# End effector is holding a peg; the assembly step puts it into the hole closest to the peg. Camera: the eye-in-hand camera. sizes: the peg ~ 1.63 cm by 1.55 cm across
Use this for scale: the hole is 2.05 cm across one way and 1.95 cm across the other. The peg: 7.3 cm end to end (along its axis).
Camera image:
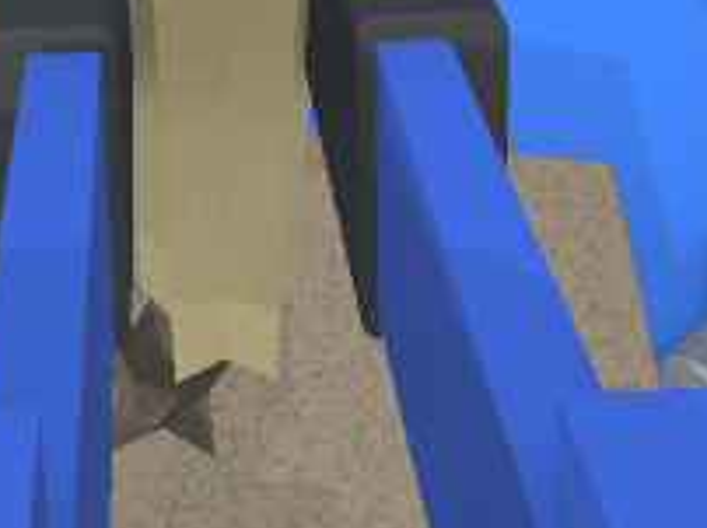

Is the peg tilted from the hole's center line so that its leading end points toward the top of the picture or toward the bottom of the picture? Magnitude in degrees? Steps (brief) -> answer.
Leading end at (220, 310)
50 mm back along its center line: (219, 37)
If it were straight, that would be at (411, 141)
The difference has a component of 100.2 px toward the top of the picture
At about 12.47 px/mm, that's 100.2 / 12.47 = 8.0 mm
Its tail end leans asin(8.0 / 50) = 9° that way, so its leading end points toward the bottom of the picture
Answer: 9° down
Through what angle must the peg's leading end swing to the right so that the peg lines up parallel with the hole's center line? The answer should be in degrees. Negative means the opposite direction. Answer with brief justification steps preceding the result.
Leading end at (220, 310)
50 mm back along its center line: (219, 37)
If it were straight, that would be at (411, 141)
The difference has a component of 170.7 px to the left
At about 11.92 px/mm, that's 170.7 / 11.92 = 14.3 mm
Its tail end leans asin(14.3 / 50) = 17° that way, so its leading end points to the right
Answer: -17
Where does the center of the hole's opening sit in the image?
(163, 370)
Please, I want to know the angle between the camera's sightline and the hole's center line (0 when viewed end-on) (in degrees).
20
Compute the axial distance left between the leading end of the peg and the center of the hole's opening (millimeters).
26.9
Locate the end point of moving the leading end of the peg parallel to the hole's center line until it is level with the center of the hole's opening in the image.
(153, 370)
